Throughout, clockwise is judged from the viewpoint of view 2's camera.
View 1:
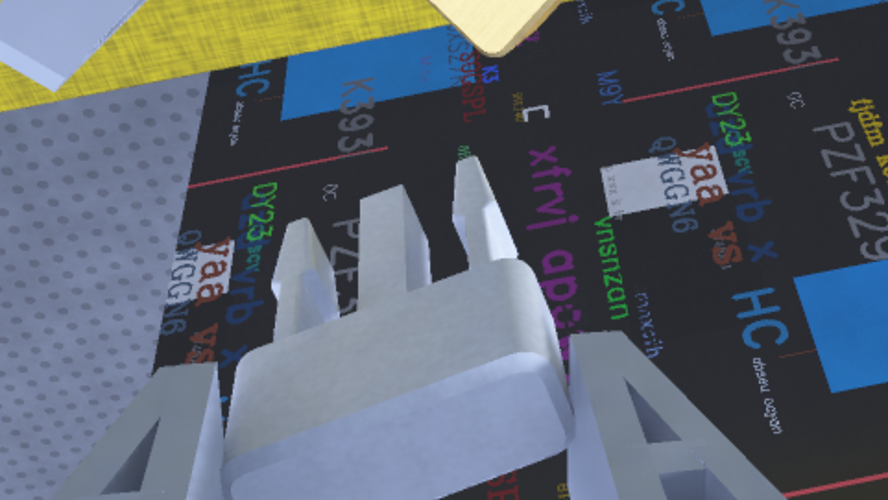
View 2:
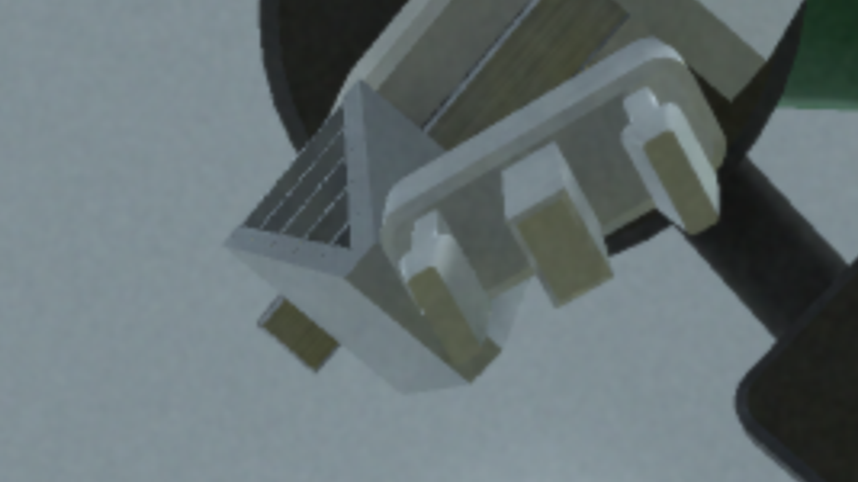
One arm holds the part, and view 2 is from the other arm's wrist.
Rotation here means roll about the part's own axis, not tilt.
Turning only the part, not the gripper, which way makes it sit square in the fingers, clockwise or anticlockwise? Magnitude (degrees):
Anticlockwise, 19°
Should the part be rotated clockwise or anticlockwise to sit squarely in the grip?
Anticlockwise
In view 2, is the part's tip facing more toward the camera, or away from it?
Toward
